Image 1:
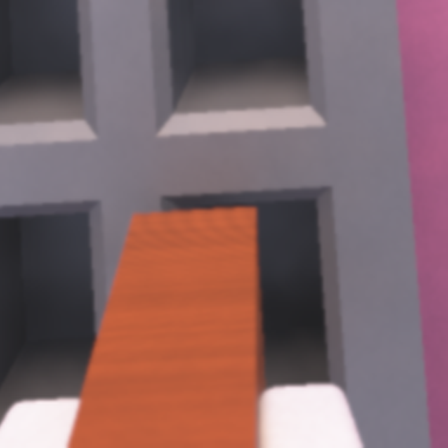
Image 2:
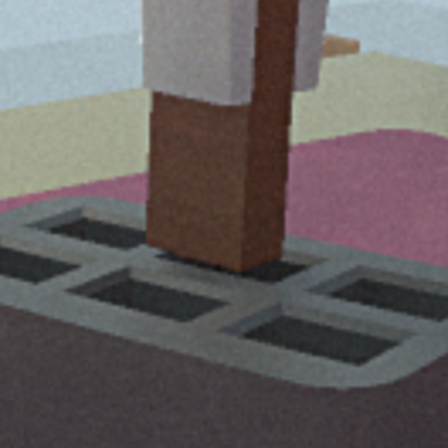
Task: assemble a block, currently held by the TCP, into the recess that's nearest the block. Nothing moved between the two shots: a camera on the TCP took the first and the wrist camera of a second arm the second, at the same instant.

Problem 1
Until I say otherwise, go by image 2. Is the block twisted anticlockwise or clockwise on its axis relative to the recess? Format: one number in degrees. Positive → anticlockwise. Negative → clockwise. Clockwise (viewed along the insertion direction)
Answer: -1

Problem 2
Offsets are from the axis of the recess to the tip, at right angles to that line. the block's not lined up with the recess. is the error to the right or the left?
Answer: to the left

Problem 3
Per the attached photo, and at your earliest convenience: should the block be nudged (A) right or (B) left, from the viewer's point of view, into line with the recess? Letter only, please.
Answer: A

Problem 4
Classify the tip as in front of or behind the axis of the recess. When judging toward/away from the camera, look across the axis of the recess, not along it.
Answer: In front

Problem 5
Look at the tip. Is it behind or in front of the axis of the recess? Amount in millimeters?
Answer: 3 mm in front

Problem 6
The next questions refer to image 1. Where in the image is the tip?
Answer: [200, 318]

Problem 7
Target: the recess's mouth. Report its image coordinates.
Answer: [254, 327]

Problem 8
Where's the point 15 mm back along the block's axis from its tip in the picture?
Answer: [192, 395]

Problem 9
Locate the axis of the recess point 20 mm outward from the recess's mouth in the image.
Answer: [245, 427]

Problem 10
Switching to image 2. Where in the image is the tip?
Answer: [213, 252]

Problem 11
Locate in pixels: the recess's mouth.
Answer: [241, 257]

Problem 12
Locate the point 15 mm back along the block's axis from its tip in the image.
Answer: [217, 170]

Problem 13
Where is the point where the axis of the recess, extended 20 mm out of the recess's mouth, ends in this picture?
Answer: [240, 150]

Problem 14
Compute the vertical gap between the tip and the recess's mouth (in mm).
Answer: 2

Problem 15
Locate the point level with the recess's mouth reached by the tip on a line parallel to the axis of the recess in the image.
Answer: [214, 263]

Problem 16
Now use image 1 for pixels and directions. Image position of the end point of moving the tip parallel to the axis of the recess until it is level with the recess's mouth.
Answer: [201, 309]
